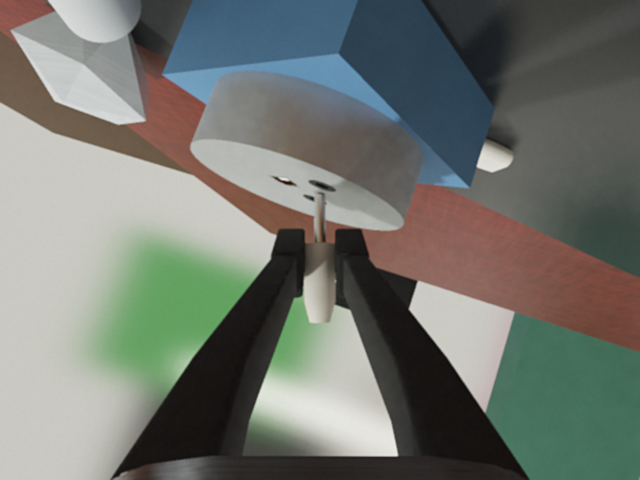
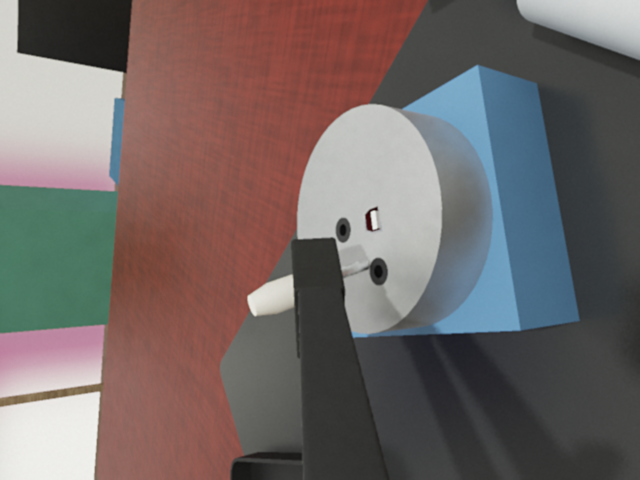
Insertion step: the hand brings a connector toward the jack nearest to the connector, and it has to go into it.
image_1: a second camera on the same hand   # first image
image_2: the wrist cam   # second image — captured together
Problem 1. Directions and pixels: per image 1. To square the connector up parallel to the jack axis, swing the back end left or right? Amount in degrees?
19 degrees left
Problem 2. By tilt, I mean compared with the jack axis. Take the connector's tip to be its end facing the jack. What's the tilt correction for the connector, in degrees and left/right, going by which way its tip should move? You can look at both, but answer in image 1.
19° right
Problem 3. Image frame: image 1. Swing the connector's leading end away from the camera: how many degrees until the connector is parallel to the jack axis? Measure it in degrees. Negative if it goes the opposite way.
-2
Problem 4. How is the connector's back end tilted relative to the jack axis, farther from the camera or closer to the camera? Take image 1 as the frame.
Closer
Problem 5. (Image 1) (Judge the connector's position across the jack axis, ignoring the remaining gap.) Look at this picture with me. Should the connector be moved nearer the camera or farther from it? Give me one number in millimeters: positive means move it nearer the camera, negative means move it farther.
+4.9 mm
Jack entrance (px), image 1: (322, 185)
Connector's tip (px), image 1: (319, 193)
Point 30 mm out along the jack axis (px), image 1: (292, 268)
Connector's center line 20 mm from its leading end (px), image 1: (319, 250)
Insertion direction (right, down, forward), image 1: [0.33, -0.94, 0.13]
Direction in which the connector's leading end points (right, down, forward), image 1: [0.00, -0.99, 0.14]
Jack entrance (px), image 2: (378, 271)
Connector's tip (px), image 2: (367, 263)
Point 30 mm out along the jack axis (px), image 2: (306, 274)
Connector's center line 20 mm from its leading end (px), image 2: (318, 281)
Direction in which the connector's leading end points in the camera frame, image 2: [0.87, -0.28, 0.40]
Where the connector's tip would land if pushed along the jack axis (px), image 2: (370, 263)
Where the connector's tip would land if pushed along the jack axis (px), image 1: (321, 189)
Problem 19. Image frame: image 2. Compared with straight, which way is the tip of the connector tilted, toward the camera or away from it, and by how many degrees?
Toward the camera, 11°
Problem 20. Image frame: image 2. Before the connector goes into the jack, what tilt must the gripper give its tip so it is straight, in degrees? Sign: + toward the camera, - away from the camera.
-11°
